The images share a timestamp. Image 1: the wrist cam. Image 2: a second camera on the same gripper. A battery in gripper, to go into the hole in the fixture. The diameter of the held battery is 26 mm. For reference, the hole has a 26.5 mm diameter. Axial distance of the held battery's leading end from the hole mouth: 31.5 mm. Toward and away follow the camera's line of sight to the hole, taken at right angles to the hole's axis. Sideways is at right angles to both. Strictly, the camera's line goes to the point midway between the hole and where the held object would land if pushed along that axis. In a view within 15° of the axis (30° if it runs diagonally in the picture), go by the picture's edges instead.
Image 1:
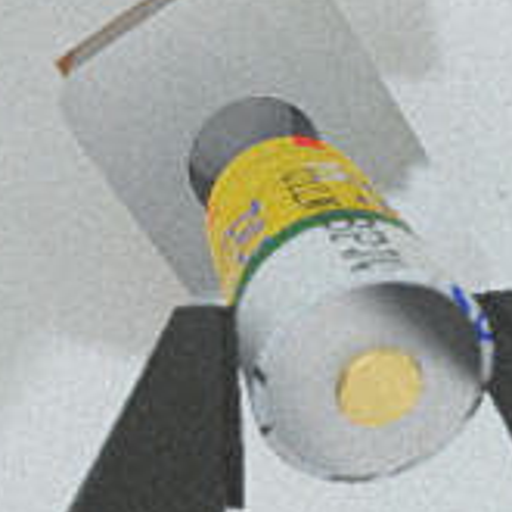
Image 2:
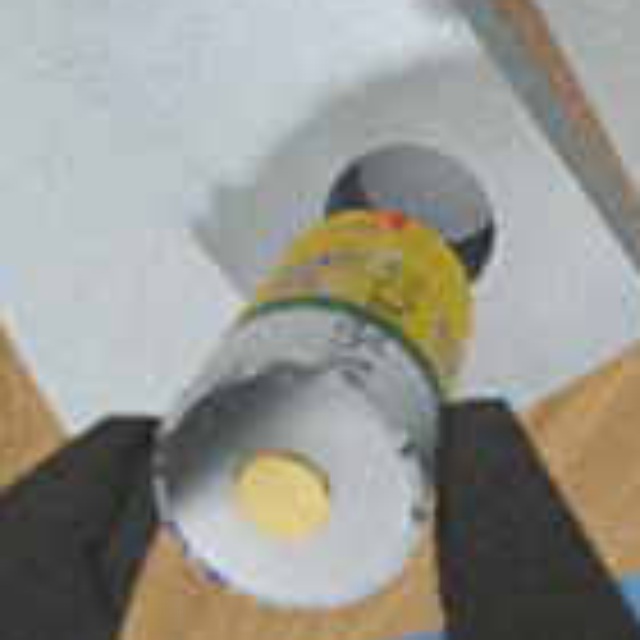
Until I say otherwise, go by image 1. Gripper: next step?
It's lined up and straight, so guide it straight in.
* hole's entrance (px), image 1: [257, 164]
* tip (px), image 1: [288, 216]
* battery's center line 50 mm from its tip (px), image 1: [377, 385]
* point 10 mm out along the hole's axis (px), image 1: [266, 179]
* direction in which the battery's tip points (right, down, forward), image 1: [-0.09, -0.25, 0.96]
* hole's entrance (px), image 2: [408, 228]
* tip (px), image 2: [372, 306]
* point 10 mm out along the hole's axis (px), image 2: [398, 250]
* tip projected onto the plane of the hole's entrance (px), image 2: [408, 230]
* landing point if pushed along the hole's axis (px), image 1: [257, 163]

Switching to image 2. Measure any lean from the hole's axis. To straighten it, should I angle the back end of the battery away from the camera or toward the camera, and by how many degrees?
Away from the camera, 2 degrees
